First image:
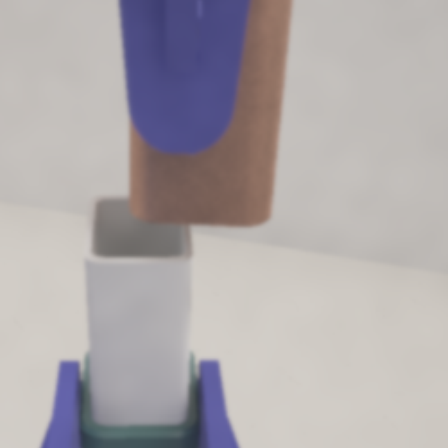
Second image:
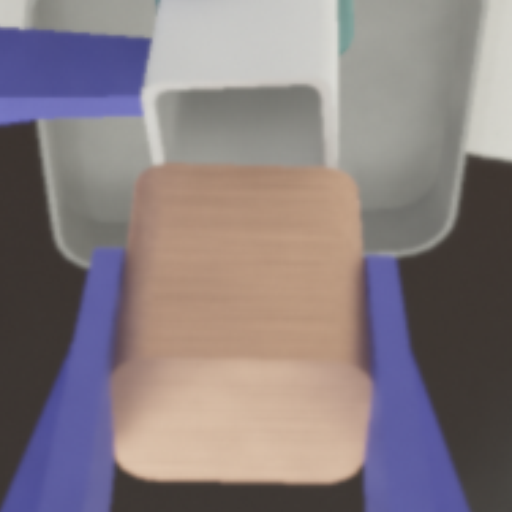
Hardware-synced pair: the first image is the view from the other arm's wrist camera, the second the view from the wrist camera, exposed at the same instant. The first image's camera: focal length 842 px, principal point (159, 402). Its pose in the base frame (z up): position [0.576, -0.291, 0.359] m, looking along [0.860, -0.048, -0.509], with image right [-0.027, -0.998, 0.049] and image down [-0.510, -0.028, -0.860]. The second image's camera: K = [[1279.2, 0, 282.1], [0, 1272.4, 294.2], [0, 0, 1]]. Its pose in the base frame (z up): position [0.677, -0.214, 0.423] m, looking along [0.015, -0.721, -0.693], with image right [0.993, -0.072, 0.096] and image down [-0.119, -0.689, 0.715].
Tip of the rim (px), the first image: (138, 226)
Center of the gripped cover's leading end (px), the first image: (203, 189)
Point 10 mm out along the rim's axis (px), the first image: (138, 147)
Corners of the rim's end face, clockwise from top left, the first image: (90, 195), (186, 195), (194, 262), (83, 262)
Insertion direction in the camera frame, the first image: [-0.01, 0.79, 0.61]
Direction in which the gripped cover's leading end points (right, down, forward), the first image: [-0.02, 0.81, 0.59]
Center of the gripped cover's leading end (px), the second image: (245, 226)
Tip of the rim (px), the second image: (241, 134)
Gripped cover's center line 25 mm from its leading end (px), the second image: (240, 416)
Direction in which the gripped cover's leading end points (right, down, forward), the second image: [0.00, -0.70, 0.72]
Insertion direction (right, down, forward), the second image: [0.03, -0.69, 0.72]
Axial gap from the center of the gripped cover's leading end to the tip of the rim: 4.9 mm
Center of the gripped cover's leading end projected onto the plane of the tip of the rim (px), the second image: (248, 195)
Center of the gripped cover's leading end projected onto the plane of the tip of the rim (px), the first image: (201, 226)

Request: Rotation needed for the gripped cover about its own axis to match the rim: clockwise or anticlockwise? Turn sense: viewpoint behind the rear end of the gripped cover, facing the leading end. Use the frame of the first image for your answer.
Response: Anticlockwise

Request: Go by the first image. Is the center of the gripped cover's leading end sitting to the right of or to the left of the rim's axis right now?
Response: Right

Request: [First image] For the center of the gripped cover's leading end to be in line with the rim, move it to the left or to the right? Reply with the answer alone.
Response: Left

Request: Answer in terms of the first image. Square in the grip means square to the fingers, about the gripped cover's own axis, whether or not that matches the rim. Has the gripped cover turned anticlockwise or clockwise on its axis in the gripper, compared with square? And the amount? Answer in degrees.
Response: 0°

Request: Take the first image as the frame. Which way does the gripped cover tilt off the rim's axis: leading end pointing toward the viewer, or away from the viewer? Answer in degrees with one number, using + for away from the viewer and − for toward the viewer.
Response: -2

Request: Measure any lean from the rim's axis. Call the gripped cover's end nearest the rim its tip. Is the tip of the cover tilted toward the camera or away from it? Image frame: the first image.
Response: toward

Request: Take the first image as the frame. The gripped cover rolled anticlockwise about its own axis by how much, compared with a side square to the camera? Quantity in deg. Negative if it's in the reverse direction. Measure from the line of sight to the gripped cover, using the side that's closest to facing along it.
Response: -2
